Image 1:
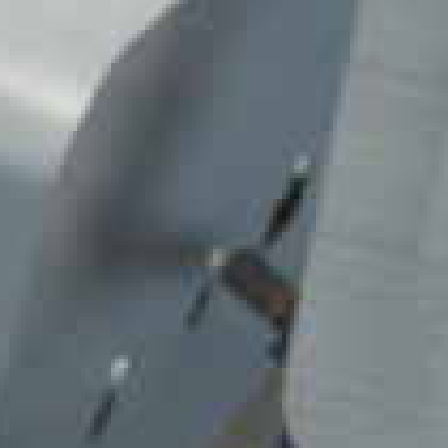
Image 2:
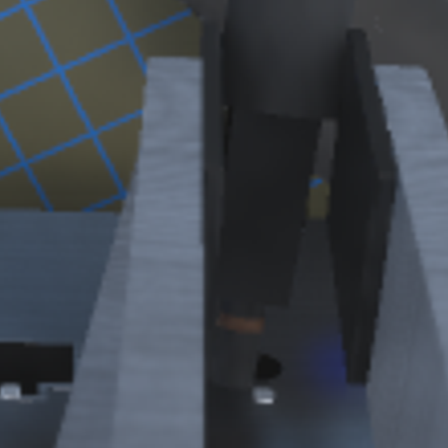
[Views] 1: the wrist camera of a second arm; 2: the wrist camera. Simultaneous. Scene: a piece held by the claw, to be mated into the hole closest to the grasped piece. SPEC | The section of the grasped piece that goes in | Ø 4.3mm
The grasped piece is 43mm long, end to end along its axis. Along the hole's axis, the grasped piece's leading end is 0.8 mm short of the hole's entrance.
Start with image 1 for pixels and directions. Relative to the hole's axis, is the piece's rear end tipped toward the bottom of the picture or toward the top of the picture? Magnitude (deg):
Down, 19 degrees
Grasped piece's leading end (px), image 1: [230, 260]
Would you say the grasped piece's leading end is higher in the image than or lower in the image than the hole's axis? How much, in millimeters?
Higher, 5.1 mm
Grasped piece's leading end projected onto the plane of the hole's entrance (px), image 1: [223, 258]
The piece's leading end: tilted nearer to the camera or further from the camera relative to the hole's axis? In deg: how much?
Nearer, 4 degrees
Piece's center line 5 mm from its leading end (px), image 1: [269, 294]
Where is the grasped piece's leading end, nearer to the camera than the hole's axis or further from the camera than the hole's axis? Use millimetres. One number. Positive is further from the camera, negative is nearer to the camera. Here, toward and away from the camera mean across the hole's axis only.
+0.6
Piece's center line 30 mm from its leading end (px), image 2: [280, 73]
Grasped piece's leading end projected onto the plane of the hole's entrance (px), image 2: [230, 390]
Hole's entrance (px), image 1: [200, 307]
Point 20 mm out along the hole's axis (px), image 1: [395, 385]
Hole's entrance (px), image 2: [256, 366]
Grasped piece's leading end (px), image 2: [231, 383]
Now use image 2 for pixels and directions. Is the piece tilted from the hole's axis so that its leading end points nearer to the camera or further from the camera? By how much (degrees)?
Nearer, 19 degrees
